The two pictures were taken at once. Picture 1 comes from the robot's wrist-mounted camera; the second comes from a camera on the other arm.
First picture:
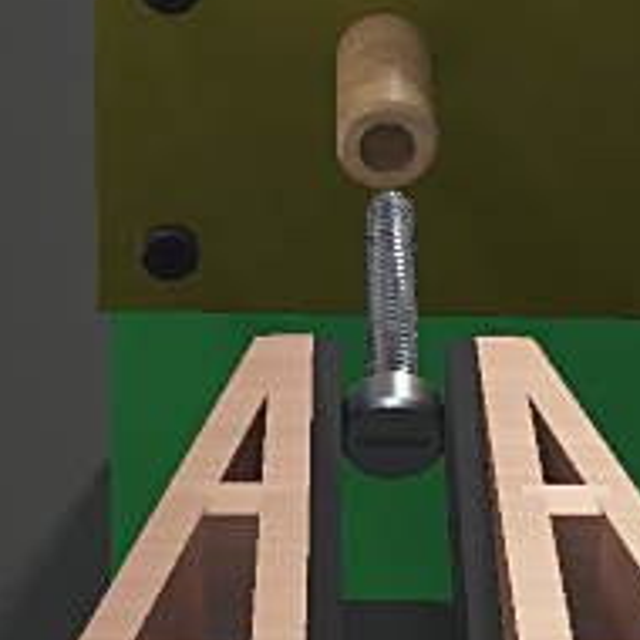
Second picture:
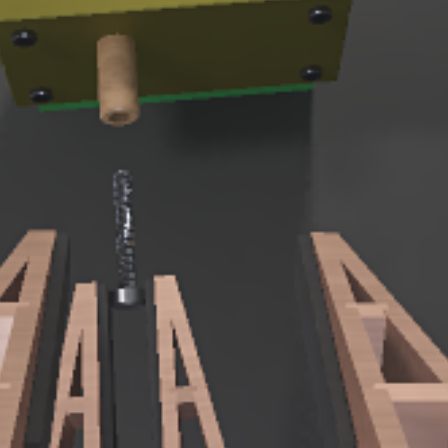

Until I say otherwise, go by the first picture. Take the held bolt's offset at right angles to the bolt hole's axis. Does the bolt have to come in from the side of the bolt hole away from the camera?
No

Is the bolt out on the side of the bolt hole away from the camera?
No

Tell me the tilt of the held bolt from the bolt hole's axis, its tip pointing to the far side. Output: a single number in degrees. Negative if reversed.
-7

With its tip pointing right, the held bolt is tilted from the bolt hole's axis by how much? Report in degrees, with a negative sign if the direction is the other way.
+1

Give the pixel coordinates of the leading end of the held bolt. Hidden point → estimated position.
(390, 210)

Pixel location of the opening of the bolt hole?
(386, 148)

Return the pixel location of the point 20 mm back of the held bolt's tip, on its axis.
(393, 425)

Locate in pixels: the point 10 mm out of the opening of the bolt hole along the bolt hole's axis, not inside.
(389, 222)

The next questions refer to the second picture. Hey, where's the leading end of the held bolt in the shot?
(122, 173)

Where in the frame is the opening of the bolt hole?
(119, 117)

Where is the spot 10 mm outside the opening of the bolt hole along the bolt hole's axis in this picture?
(122, 172)

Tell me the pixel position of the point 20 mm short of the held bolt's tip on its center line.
(128, 298)

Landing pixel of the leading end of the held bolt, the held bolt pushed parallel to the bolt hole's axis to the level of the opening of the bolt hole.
(119, 114)

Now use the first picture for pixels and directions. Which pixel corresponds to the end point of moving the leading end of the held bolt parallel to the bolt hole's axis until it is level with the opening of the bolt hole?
(387, 133)
